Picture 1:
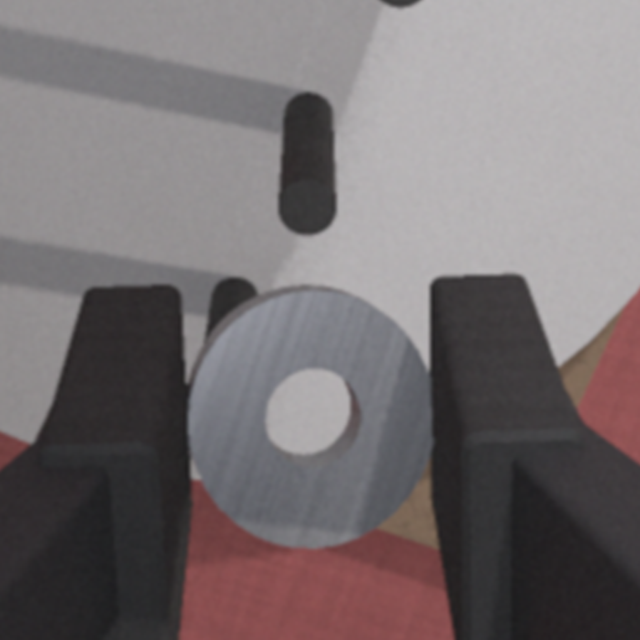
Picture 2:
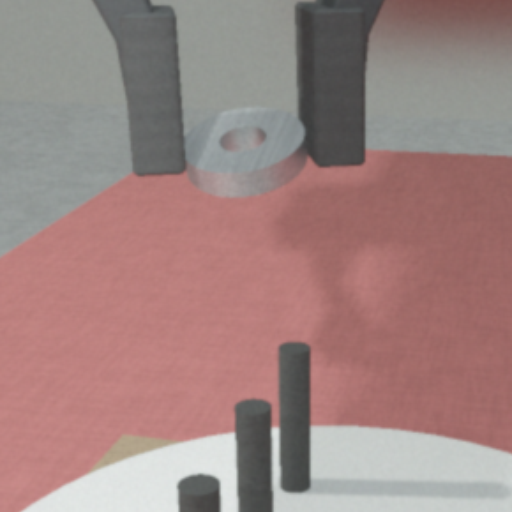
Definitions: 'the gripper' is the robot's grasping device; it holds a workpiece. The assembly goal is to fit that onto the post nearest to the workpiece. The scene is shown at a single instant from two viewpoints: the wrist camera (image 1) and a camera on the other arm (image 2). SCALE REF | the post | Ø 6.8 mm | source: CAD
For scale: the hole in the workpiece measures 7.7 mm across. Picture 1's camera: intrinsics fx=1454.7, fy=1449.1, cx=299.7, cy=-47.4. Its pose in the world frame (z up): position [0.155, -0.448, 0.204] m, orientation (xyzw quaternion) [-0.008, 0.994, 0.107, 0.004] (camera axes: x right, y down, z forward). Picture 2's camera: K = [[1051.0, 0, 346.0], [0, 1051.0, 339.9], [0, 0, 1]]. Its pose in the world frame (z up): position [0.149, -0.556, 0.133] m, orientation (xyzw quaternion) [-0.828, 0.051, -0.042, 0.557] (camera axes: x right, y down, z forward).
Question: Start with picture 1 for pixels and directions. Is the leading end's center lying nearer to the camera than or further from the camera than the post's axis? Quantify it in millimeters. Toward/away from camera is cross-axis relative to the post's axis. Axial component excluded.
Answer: 1 mm nearer
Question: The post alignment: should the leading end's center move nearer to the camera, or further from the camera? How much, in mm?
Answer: 1 mm further
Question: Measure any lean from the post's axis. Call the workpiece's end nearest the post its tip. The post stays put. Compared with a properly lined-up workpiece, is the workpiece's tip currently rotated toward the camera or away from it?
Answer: The tip is rotated 19° away from the camera.
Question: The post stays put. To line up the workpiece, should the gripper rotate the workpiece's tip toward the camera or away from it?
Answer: Rotate the tip 19° toward the camera.
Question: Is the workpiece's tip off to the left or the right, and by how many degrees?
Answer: The left, 9°
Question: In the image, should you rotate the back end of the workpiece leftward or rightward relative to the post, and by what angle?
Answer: Leftward, 9°
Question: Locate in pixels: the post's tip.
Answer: (307, 208)
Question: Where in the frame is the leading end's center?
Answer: (304, 406)
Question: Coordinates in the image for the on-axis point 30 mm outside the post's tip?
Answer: (305, 332)
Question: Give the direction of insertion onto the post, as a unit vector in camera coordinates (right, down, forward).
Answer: [0.01, -0.21, 0.98]
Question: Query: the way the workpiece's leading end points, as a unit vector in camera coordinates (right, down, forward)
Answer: [-0.15, 0.11, 0.98]
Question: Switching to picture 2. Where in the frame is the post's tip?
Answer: (253, 406)
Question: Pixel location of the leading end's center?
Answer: (247, 163)
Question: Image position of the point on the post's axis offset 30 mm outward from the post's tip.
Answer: (249, 246)
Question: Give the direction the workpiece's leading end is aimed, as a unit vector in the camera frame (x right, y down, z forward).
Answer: [0.10, 0.74, 0.66]
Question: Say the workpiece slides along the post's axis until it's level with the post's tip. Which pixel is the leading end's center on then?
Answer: (253, 408)
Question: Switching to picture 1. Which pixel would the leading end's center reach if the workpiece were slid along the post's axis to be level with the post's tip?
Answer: (307, 203)
